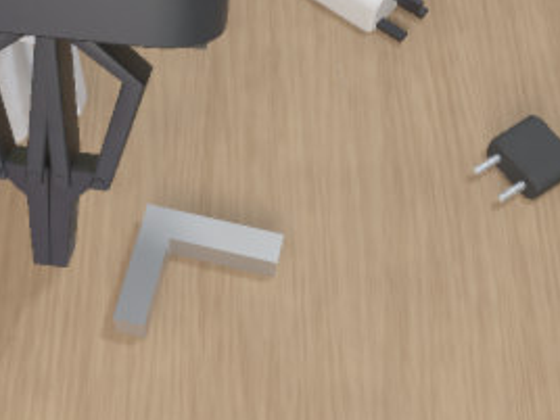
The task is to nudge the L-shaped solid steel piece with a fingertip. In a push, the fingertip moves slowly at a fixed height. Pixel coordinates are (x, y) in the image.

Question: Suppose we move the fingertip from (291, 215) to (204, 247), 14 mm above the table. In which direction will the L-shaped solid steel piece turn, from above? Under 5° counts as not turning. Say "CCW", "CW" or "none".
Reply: CW
